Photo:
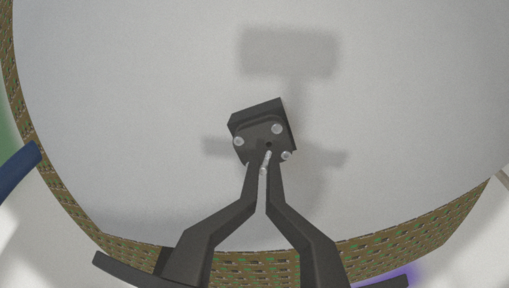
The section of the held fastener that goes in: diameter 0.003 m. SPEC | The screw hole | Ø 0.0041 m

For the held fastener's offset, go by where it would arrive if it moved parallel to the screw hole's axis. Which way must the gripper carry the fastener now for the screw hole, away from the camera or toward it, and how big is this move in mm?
Away from the camera, 1.3 mm.
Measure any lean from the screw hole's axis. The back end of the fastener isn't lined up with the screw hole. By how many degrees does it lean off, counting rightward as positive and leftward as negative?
-11.1°
